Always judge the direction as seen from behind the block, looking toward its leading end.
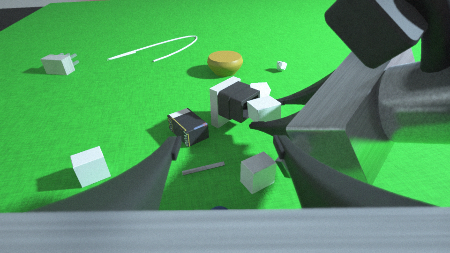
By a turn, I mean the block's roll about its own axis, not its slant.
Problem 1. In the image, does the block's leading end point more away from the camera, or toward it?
Away
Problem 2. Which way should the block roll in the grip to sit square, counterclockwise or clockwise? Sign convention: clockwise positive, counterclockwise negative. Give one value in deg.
-14
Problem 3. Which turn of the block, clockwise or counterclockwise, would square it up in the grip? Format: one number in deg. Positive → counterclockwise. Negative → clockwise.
14
